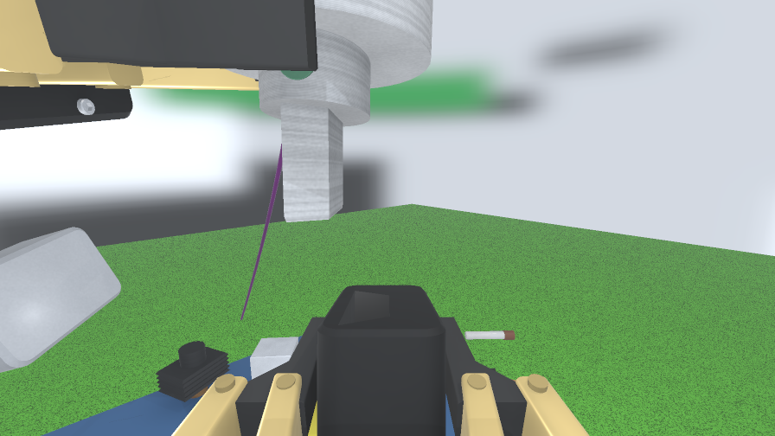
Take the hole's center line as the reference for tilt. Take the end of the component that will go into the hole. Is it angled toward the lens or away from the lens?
Away from the lens

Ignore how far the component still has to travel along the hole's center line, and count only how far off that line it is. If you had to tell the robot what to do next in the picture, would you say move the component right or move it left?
I'd say move it right.

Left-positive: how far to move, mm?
-13.9 mm

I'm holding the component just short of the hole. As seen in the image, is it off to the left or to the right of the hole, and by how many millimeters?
To the left, 13.9 mm

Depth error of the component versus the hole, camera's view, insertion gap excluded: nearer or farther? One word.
nearer

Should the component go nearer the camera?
No

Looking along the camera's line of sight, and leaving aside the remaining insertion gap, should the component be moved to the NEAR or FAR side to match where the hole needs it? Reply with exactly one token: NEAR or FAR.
FAR
